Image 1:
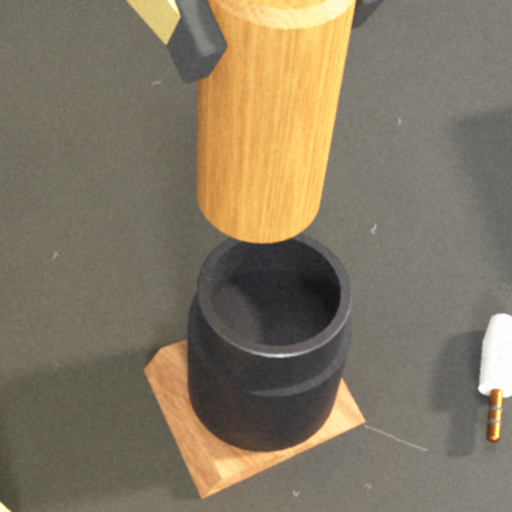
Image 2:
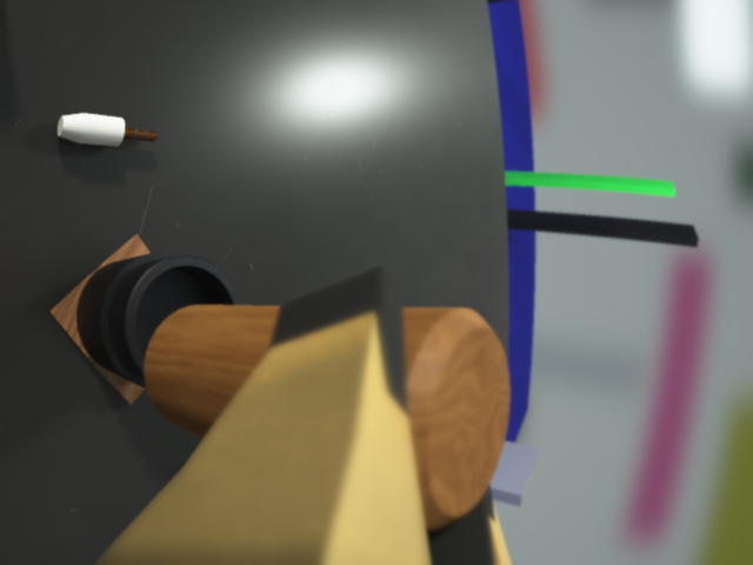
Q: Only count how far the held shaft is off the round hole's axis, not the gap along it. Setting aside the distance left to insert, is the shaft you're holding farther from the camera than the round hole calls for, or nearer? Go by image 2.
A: Nearer

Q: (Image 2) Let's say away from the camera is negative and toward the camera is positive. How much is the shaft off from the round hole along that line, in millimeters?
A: +6 mm

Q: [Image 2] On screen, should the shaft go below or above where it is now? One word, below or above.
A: above

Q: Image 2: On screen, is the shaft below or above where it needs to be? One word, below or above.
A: below
